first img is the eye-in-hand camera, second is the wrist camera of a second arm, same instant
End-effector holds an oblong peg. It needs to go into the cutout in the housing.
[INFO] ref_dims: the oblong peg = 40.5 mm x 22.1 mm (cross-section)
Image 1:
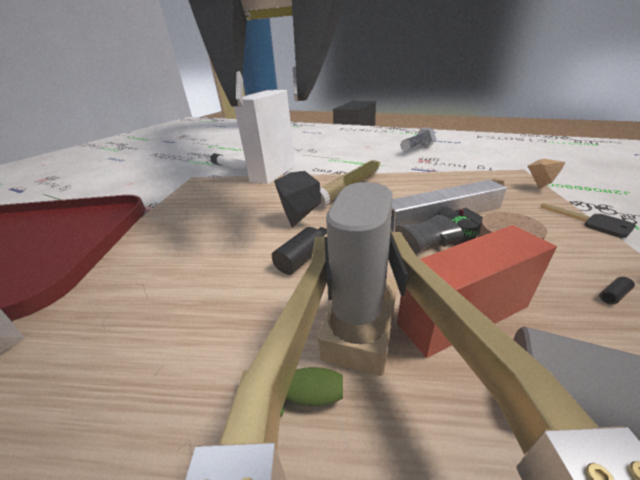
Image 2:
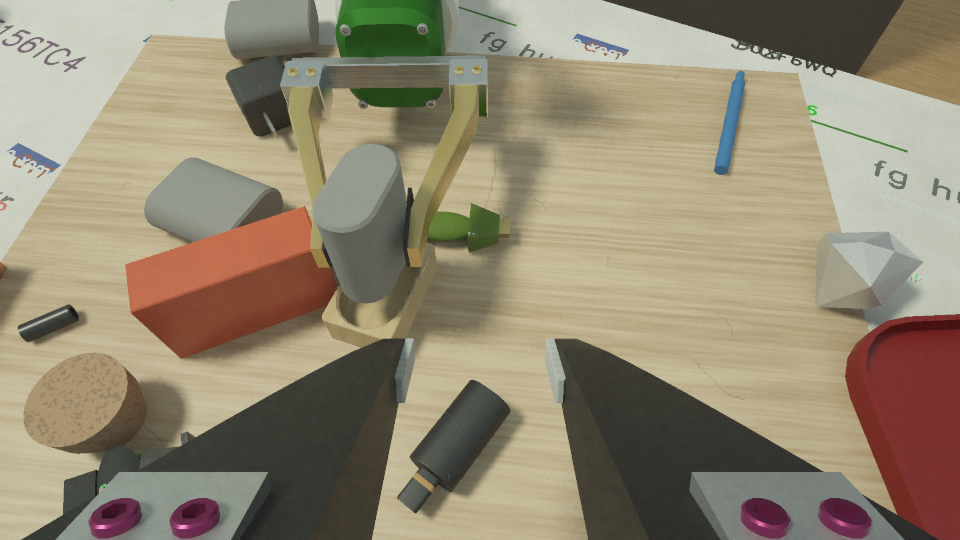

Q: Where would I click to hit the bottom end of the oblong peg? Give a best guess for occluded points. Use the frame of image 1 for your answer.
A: (360, 293)
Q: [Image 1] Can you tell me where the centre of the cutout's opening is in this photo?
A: (361, 305)
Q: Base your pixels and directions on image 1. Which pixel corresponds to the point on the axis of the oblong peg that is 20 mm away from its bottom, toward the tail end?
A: (360, 261)
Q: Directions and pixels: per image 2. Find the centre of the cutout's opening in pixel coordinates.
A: (380, 280)
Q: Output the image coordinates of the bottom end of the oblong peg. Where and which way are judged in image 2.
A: (378, 262)
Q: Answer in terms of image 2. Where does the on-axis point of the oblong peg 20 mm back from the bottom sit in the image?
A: (370, 234)
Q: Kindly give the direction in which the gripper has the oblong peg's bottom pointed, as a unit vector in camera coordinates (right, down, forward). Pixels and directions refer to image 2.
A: [0.00, 0.53, 0.85]
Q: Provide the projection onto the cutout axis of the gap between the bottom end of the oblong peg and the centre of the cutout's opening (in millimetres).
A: 10.2
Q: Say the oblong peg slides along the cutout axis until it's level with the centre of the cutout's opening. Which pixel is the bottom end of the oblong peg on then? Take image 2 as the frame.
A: (382, 276)
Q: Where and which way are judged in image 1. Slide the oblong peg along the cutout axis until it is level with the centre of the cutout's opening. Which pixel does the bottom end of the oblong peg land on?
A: (360, 308)
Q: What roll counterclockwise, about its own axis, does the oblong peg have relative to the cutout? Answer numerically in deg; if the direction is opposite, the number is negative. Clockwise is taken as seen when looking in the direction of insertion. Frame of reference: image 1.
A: 0.4
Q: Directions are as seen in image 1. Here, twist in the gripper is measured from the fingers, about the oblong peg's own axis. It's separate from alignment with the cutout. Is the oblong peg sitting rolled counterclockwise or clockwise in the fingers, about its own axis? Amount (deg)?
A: 18.9 degrees clockwise
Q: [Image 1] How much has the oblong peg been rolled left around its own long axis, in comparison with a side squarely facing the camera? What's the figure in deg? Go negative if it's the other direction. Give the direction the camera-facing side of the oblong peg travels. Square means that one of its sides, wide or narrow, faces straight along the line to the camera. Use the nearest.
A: 11.0
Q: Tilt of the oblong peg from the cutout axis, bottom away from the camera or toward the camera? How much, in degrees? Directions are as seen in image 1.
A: 0.2 degrees toward
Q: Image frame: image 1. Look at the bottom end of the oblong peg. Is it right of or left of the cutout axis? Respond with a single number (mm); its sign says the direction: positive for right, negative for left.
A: -0.4
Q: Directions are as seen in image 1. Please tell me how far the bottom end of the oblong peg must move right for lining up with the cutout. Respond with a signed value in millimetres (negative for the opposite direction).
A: 0.4
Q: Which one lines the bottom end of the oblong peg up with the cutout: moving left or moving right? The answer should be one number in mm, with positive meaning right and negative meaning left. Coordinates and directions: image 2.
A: -1.4
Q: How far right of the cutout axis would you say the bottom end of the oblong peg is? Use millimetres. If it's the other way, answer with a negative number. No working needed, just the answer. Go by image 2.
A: 1.4
